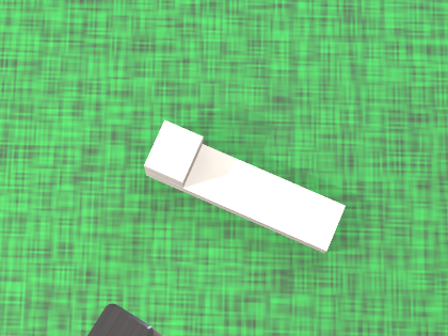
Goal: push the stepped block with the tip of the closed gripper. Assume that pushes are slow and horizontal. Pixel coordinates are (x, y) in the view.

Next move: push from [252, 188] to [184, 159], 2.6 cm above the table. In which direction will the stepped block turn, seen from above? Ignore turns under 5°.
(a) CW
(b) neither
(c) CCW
b
